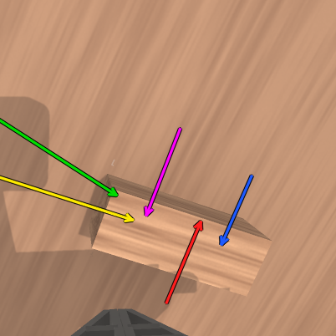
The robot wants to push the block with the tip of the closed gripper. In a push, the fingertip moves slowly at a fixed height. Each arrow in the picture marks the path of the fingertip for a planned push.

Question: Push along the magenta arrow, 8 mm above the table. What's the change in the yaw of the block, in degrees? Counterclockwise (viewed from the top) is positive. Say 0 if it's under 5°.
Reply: 21
